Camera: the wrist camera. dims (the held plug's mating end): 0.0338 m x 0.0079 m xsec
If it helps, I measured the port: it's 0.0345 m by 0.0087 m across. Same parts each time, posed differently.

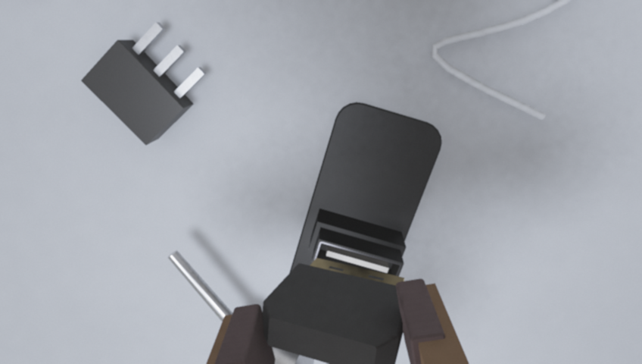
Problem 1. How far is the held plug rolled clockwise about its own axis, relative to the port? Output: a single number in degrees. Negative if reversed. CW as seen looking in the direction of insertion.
-12
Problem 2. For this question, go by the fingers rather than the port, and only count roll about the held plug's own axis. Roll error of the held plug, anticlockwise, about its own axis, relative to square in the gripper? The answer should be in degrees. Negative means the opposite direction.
-17

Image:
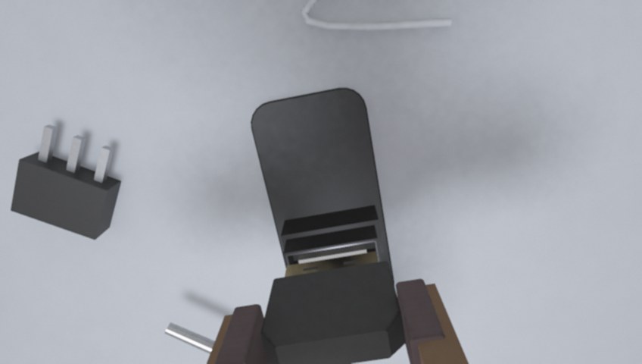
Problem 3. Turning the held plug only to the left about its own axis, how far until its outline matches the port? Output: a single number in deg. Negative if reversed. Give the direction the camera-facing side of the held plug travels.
0
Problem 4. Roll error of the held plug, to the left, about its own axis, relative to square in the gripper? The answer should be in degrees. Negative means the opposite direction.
0

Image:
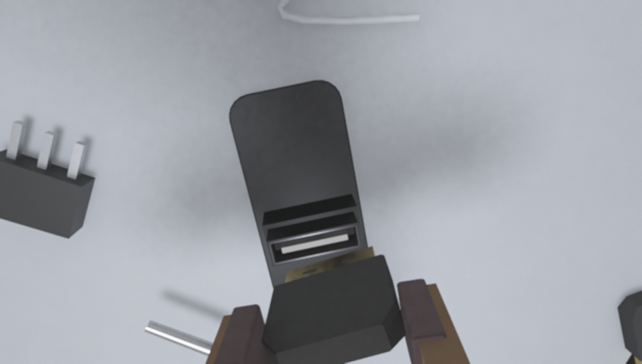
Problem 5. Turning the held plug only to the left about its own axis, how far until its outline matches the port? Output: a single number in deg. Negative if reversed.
-8
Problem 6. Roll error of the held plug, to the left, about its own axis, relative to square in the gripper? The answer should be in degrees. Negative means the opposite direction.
8

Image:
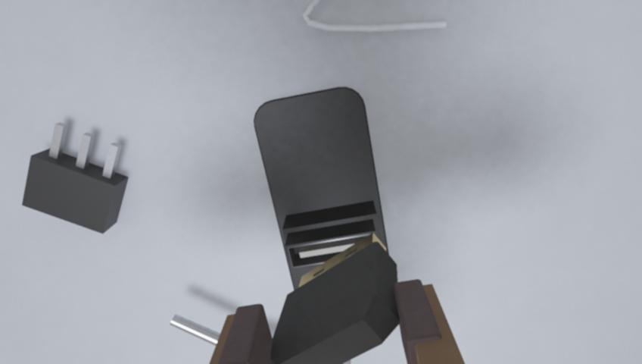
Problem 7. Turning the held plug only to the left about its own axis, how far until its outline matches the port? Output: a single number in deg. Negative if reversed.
-28
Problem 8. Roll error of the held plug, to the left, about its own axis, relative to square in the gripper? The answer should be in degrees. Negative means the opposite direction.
28

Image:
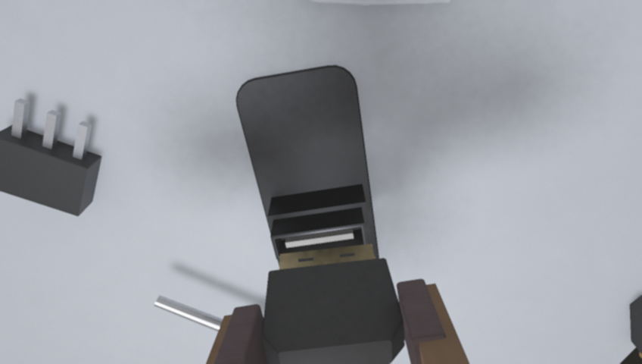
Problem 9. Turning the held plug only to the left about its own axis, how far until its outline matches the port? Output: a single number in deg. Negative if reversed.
4
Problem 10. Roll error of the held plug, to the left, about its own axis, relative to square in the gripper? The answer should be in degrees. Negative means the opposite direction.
-5

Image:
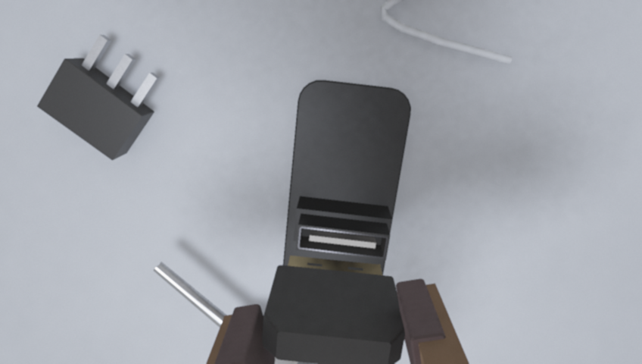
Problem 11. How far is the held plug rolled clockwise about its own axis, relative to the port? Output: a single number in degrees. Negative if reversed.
-1
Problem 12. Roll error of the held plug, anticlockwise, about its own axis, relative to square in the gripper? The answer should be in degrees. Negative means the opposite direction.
-16

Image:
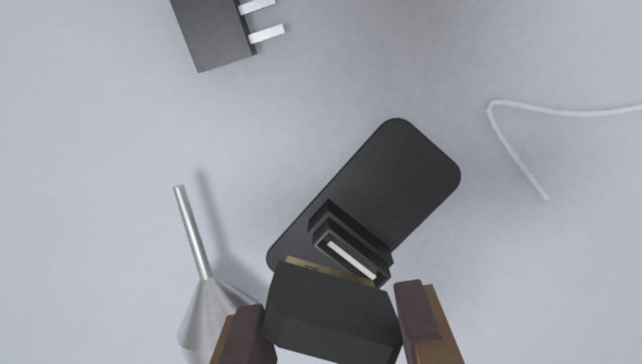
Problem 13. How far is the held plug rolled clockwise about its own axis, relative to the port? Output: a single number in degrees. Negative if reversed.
-22
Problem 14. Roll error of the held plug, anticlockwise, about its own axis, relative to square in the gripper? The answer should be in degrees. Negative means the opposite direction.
-29
